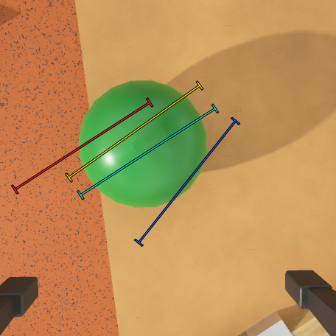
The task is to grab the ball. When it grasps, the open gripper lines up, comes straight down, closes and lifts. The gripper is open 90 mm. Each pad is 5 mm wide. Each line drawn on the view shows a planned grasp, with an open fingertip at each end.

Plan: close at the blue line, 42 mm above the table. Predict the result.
A finger catches its edge, and pushes it aside.
